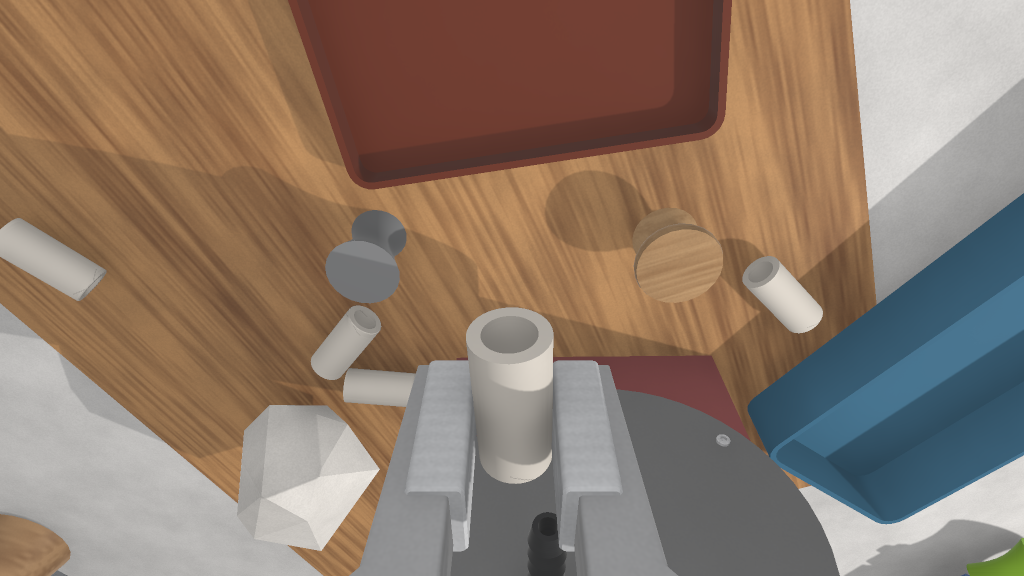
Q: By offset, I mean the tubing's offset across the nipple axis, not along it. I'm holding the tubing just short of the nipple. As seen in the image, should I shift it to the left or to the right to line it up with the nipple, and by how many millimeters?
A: To the right, 7.4 mm

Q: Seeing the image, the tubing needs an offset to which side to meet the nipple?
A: The right

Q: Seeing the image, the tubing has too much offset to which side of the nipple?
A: The left

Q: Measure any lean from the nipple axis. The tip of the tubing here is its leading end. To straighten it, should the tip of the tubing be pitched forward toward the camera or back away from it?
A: The tip should be pitched forward toward the camera.

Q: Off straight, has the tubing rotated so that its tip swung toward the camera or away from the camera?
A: Away from the camera

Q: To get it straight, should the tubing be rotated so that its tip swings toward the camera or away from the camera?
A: Toward the camera
